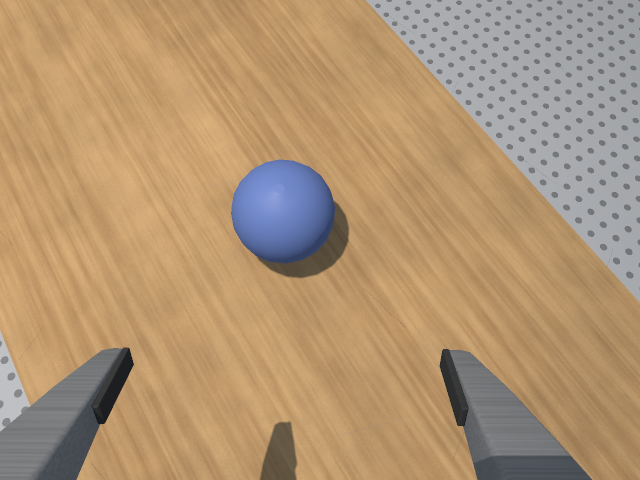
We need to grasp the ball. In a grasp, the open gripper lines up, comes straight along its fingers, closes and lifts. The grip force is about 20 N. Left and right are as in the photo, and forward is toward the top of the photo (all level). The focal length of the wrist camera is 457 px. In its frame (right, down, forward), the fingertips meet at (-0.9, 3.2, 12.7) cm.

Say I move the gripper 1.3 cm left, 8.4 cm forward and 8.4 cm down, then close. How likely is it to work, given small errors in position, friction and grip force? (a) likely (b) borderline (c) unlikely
c

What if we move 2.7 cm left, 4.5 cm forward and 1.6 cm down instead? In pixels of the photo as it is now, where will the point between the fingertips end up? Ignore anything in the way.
(213, 229)

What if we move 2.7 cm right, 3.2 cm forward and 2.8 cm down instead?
(369, 274)

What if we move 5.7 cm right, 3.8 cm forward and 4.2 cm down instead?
(441, 269)
